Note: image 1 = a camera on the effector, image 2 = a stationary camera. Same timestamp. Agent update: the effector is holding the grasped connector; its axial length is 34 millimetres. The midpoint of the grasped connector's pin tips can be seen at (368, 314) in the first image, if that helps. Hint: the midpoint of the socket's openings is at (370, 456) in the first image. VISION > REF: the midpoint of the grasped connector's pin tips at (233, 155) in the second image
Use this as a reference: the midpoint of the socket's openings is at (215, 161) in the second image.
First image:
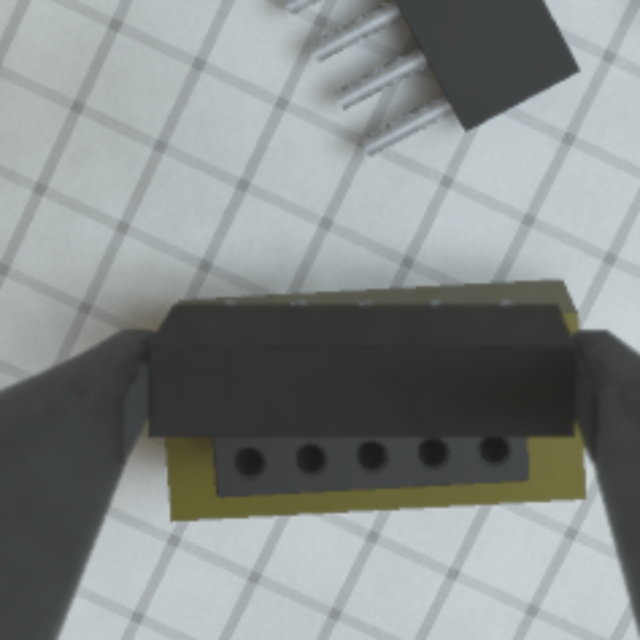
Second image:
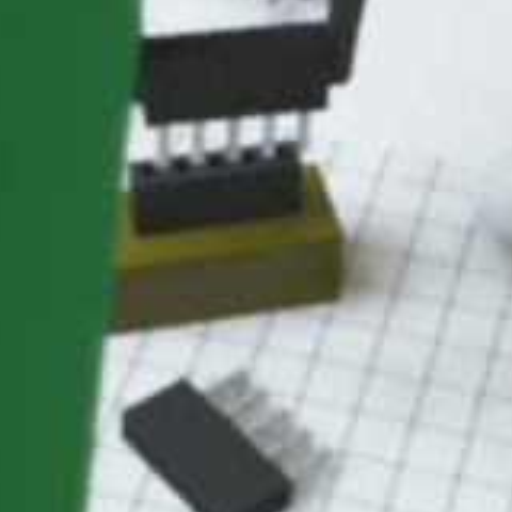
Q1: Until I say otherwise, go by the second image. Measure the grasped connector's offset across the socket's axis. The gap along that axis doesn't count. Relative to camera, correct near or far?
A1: Far
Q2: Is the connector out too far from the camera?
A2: No
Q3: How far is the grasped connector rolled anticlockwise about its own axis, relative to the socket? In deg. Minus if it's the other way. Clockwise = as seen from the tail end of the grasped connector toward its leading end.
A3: -3.2
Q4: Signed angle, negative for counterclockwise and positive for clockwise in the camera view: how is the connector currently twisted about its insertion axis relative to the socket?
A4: 3.2°
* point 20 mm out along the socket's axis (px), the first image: (367, 508)
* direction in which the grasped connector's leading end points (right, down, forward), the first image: [0.00, -0.11, 0.99]
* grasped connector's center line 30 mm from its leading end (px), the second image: (235, 52)
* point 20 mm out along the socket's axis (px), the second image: (216, 97)
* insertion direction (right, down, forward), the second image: [-0.05, 0.74, 0.67]
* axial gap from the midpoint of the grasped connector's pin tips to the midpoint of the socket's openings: 23 mm
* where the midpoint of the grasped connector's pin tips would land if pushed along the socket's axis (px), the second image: (231, 229)
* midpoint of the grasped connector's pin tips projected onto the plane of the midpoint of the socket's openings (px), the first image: (372, 274)
